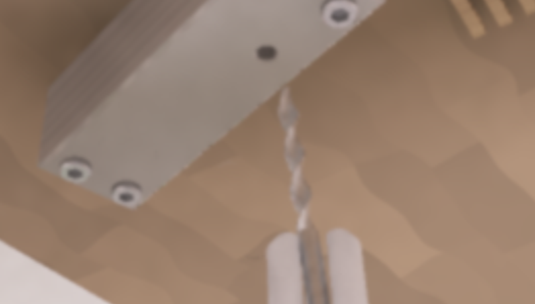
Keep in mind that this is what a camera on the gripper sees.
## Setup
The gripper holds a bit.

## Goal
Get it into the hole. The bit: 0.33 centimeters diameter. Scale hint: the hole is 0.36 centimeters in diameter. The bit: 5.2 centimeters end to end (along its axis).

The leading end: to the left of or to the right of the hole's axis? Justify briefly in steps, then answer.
Leading end at [285, 93], hole at [266, 54]
Gap along the axis ≈ 9.4 mm
Pushed straight in, it lands at [283, 54]
Its miss has a component of 16.5 px right
Scale that way ≈ 5.79 px/mm
Offset = 16.5 / 5.79 = 2.8 mm
Answer: right
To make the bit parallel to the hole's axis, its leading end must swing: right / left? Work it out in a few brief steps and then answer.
Leading end at [285, 93]
30 mm back along its center line: [308, 238]
If it were straight, that would be at [295, 240]
The difference has a component of 12.6 px right
At about 6.8 px/mm, that's 12.6 / 6.8 = 1.9 mm
Its back end leans asin(1.9 / 30) = 4° that way, so its leading end points left
Answer: right
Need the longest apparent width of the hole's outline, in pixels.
21
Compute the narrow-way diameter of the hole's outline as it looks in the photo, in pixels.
15
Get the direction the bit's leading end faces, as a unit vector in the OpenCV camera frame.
[-0.09, -0.77, 0.64]
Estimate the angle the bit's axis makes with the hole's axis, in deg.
4
